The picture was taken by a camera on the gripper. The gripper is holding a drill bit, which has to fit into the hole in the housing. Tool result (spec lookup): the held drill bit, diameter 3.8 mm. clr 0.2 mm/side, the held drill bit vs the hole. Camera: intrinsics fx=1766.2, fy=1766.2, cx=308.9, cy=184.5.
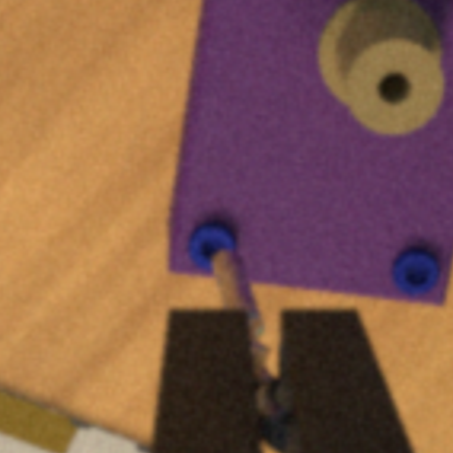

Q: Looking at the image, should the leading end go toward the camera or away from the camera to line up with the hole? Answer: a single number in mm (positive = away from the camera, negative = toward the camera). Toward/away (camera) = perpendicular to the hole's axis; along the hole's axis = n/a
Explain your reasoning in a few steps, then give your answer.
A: Leading end at [227, 263], hole at [394, 87]
Gap along the axis ≈ 11.2 mm
Pushed straight in, it lands at [224, 230]
Its miss has a component of 98.4 px away from the camera
Scale that way ≈ 7.4 px/mm
Offset = 98.4 / 7.4 = 13.3 mm
Final answer: -13.3
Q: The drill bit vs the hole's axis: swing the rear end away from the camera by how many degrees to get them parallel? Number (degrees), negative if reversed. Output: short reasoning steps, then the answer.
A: If it were straight, the drill bit would be seen about 23° from end-on
It's seen about 17° from end-on
Its rear end leans 23 - 17 = 6° toward the camera, so its leading end points away from the camera
Final answer: 6
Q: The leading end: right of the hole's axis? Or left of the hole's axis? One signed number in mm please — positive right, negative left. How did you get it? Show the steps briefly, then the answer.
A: Leading end at [227, 263], hole at [394, 87]
Gap along the axis ≈ 11.2 mm
Pushed straight in, it lands at [224, 230]
Its miss has a component of 198.9 px left
Scale that way ≈ 7.86 px/mm
Offset = 198.9 / 7.86 = 25.3 mm
Final answer: -25.3
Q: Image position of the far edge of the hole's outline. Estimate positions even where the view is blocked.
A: [398, 103]
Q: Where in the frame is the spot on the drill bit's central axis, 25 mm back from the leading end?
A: [246, 327]
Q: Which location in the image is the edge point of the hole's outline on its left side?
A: [378, 91]
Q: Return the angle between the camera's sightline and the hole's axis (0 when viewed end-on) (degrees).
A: 19
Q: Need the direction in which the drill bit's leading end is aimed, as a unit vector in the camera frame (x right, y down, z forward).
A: [-0.13, -0.23, 0.96]
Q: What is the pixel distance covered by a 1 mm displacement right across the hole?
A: 7.9
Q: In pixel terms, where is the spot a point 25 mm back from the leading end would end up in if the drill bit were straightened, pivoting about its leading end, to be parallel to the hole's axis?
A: [236, 351]
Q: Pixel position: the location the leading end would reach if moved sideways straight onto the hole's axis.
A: [406, 115]
